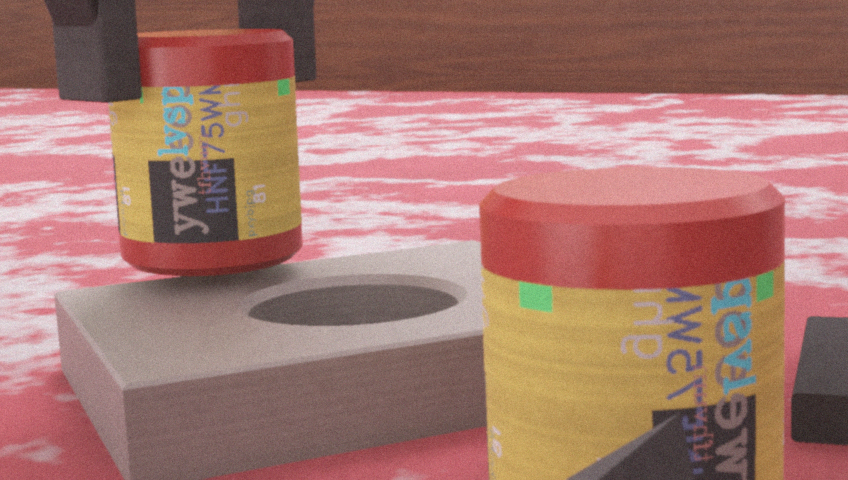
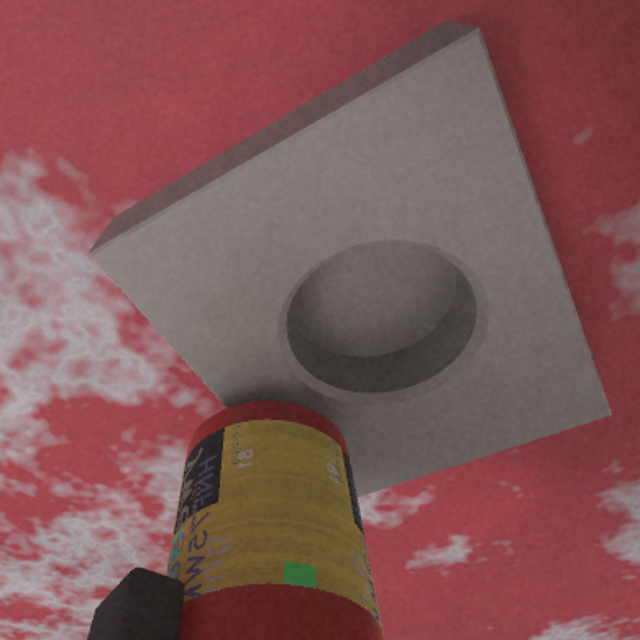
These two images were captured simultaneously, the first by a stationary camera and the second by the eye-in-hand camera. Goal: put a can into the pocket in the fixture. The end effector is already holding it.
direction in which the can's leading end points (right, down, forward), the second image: [0.00, -0.47, 0.88]
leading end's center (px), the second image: (267, 452)
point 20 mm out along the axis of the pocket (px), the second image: (404, 403)
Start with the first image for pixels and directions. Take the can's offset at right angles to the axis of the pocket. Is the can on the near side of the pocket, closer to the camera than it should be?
No
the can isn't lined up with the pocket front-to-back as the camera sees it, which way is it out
back, away from the camera
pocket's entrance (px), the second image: (381, 331)
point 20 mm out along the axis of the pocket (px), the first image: (347, 197)
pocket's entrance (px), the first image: (352, 297)
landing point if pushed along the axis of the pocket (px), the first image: (214, 274)
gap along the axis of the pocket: 3.8 mm
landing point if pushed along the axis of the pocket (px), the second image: (267, 439)
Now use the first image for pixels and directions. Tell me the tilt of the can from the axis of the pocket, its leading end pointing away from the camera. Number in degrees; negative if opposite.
1
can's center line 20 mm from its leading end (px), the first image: (207, 167)
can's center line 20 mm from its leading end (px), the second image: (268, 534)
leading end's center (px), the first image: (213, 257)
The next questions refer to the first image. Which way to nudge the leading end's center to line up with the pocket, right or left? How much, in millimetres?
right, 28.1 mm
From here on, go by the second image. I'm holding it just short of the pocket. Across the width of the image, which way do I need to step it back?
To the right.
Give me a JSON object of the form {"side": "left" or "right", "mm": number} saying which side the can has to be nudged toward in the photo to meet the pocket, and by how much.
{"side": "right", "mm": 29.4}
